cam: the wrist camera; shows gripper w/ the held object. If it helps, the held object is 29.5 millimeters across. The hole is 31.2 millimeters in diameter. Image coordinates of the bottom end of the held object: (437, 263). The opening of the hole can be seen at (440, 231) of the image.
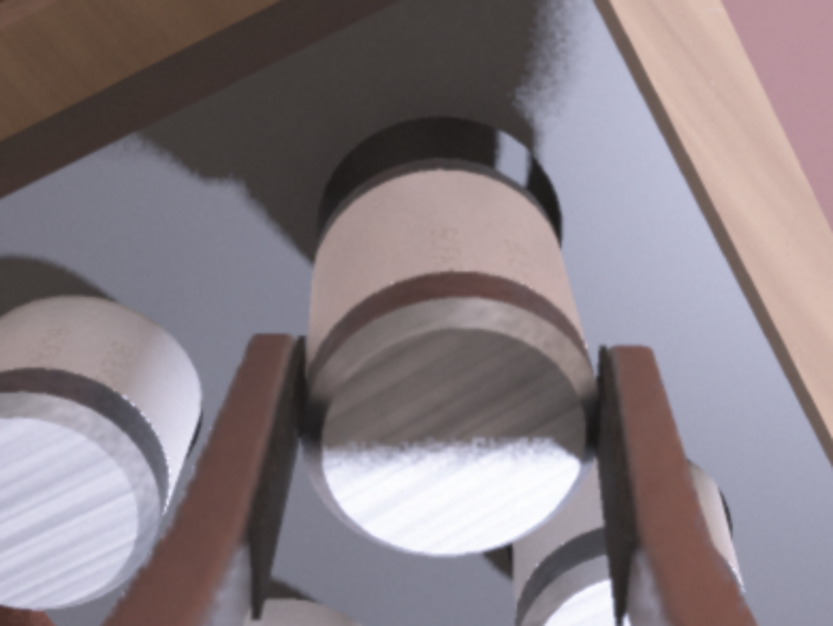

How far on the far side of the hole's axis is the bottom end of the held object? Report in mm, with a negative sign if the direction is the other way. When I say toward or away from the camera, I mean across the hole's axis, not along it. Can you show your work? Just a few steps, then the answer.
Leading end at (437, 263), hole at (440, 231)
Gap along the axis ≈ 7.9 mm
Pushed straight in, it lands at (439, 234)
Its miss has a component of 3.4 px to the far side
Scale that way ≈ 7.19 px/mm
Offset = 3.4 / 7.19 = 0.5 mm
Answer: 0.5
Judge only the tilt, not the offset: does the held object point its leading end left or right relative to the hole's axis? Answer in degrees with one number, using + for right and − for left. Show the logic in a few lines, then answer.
Leading end at (437, 263)
30 mm back along its center line: (451, 405)
If it were straight, that would be at (425, 400)
The difference has a component of 25.8 px right
At about 9.96 px/mm, that's 25.8 / 9.96 = 2.6 mm
Its back end leans asin(2.6 / 30) = 5° that way, so its leading end points left
Answer: -5
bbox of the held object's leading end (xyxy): [331, 167, 540, 354]
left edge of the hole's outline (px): (317, 222)
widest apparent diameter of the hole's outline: 246 px
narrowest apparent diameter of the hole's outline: 222 px
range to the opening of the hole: 17.7 cm
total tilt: 5 deg
